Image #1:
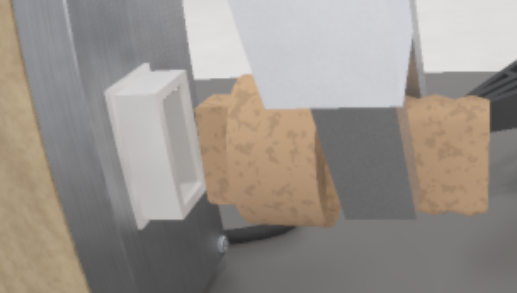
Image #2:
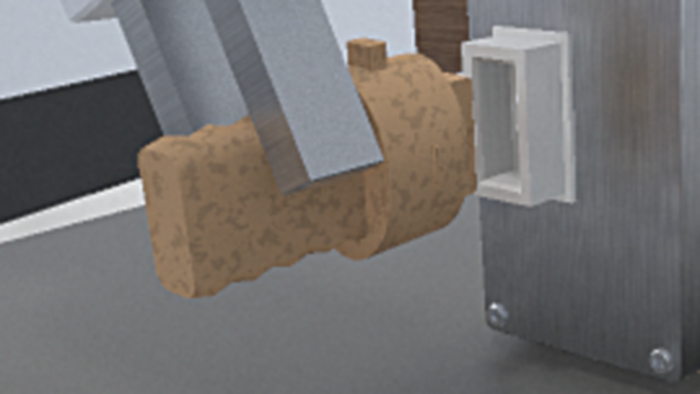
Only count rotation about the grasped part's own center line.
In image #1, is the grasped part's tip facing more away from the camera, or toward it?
Away

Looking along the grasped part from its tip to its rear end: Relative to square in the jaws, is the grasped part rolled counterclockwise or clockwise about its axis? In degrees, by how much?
Counterclockwise, 28.0 degrees

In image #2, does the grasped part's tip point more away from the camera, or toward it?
Away

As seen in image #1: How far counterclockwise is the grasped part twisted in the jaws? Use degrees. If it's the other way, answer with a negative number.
-28.0

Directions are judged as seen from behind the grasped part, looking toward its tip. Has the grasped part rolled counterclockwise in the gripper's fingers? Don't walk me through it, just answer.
No

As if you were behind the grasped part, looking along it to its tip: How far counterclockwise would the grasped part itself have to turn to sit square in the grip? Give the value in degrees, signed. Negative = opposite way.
28.0
